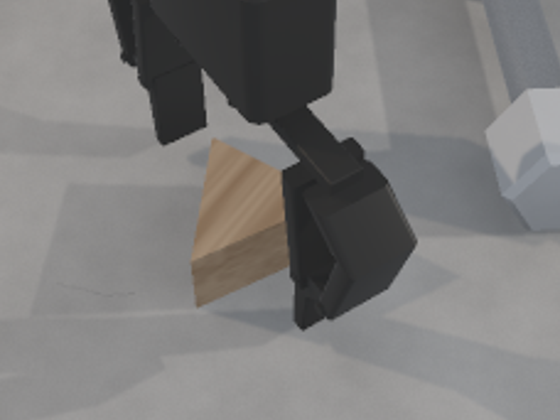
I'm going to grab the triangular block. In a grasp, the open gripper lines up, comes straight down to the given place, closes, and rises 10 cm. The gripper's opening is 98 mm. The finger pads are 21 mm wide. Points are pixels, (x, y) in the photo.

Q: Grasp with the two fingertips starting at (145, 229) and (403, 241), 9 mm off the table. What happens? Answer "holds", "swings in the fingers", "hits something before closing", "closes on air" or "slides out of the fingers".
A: holds
